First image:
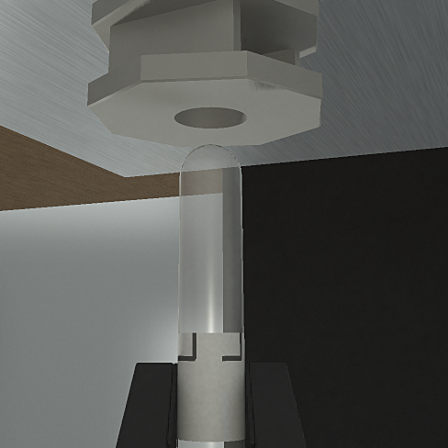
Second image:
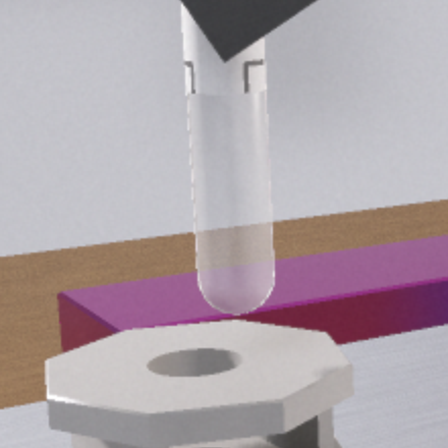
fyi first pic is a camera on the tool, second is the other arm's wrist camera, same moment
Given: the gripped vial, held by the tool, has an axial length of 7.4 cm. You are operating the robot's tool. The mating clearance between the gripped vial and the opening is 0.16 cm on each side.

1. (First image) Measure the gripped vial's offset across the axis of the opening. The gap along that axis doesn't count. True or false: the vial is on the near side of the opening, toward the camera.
True

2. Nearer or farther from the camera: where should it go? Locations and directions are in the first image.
farther

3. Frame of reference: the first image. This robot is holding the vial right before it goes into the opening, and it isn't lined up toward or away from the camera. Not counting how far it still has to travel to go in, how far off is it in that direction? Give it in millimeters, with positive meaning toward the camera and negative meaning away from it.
+7.4 mm
